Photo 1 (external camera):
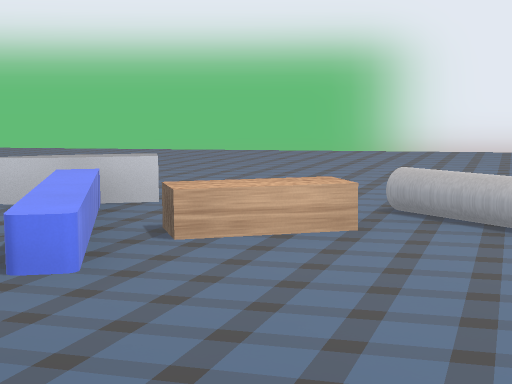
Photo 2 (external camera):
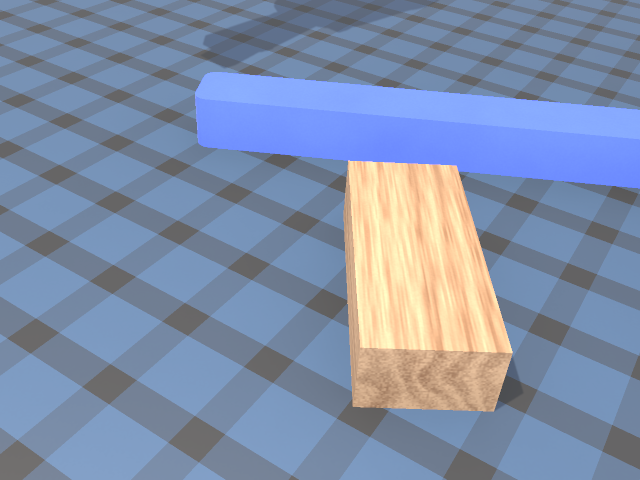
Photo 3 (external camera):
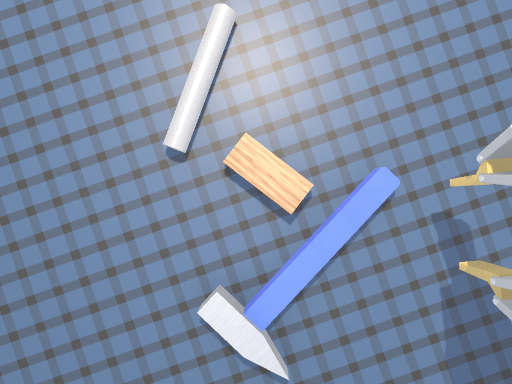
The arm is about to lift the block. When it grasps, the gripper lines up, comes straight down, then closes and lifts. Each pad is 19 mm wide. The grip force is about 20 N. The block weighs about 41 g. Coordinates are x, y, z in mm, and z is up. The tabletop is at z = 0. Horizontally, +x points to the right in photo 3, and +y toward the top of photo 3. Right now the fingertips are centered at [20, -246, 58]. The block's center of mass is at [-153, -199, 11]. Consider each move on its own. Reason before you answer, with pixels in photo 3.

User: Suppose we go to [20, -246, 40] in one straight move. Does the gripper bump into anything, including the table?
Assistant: Path of the gripper's tip: [465, 223] to [453, 222]
Height above the table: 58 mm to 40 mm
Nothing is in the way.
Answer: No.

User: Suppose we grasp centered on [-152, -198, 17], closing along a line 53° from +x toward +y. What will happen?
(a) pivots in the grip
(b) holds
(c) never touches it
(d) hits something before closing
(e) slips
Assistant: Open fingertips: [249, 200] and [289, 146]
Their height above the table: 17 mm
Way in: clear.
The fingers overlap it by 5 mm from their tips.
Width at the pads: 36 mm
Once gripped, the pads press on it head-on.
Weight: about 41 g
Center of mass: [268, 174], 1 mm horizontally from the middle of where it's gripped
The pads can hold that.
Answer: b

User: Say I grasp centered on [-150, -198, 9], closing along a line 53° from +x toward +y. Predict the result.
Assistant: Open fingertips: [251, 199] and [290, 147]
Their height above the table: 9 mm
Way in: clear.
The fingers overlap it by 13 mm from their tips.
Width at the pads: 36 mm
Once gripped, the pads press on it head-on.
Weight: about 41 g
Center of mass: [268, 174], 2 mm horizontally from the middle of where it's gripped
The pads can hold that.
Answer: It's held firmly, and lifts cleanly.
